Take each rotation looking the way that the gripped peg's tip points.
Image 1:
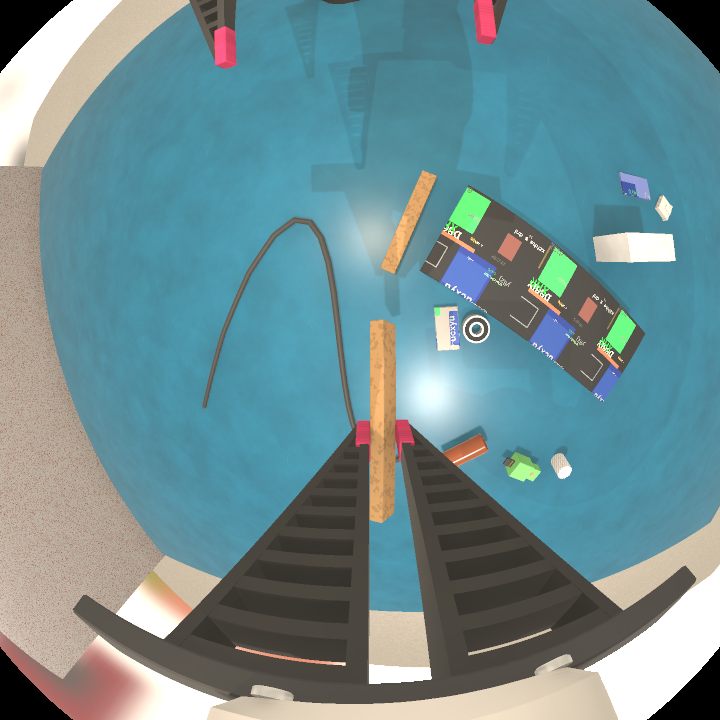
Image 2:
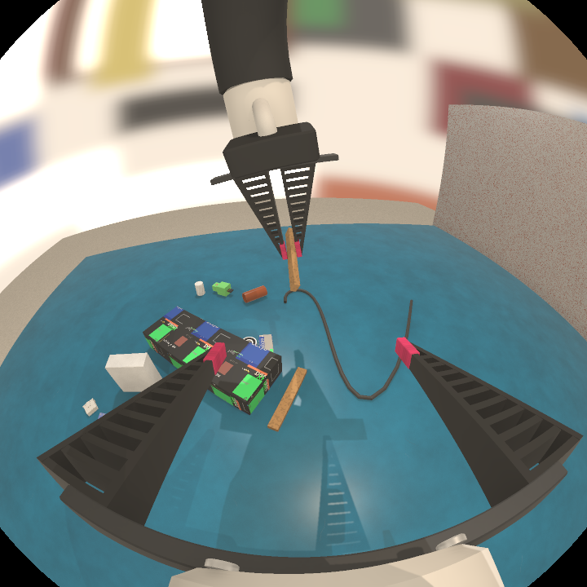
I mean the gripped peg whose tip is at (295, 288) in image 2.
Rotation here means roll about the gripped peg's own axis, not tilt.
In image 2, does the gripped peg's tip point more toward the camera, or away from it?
toward
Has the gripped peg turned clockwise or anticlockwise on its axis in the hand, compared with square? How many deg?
anticlockwise, 31 degrees
